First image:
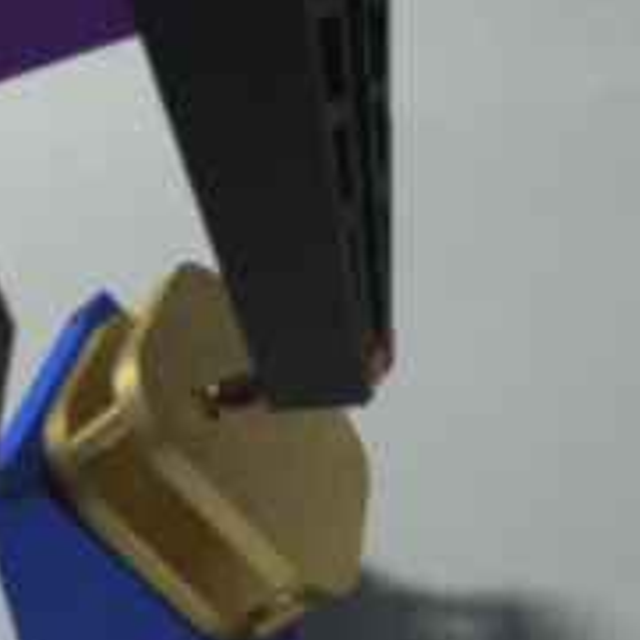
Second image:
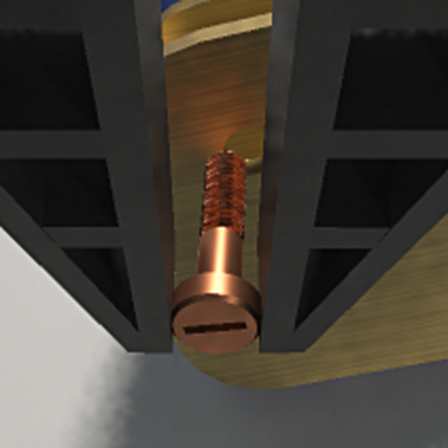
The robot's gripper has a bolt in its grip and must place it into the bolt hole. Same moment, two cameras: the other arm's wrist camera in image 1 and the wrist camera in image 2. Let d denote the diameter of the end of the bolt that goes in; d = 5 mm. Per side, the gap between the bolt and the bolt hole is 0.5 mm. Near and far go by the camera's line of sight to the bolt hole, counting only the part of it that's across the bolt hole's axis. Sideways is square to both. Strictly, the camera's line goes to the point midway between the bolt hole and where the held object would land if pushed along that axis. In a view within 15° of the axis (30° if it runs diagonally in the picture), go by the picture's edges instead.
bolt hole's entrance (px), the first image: (207, 403)
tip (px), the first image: (220, 397)
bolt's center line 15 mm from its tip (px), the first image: (312, 369)
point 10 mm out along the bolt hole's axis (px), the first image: (257, 367)
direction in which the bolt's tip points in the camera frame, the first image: [-0.91, 0.24, 0.34]
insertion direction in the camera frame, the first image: [-0.79, 0.50, 0.36]
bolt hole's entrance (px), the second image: (249, 151)
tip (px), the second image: (226, 166)
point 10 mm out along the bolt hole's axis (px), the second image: (251, 189)
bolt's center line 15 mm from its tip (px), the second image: (219, 260)
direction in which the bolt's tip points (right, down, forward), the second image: [0.06, -0.79, 0.61]
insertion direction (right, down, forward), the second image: [0.01, -0.59, 0.81]
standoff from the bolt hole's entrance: 3.7 mm
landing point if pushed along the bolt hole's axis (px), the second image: (226, 153)
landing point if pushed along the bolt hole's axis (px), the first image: (201, 411)

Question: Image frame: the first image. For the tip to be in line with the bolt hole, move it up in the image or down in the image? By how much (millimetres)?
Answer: 0.4 mm up

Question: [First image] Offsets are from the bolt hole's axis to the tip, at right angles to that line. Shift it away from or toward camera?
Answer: Away

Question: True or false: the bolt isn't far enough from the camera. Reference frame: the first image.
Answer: True

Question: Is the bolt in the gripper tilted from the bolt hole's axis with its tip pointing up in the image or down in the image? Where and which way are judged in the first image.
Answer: up

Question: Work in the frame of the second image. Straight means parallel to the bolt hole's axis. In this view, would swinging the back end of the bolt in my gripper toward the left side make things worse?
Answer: Yes

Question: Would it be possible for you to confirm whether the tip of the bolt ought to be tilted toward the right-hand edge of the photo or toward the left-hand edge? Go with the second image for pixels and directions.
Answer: It ought to be tilted toward the left-hand edge.
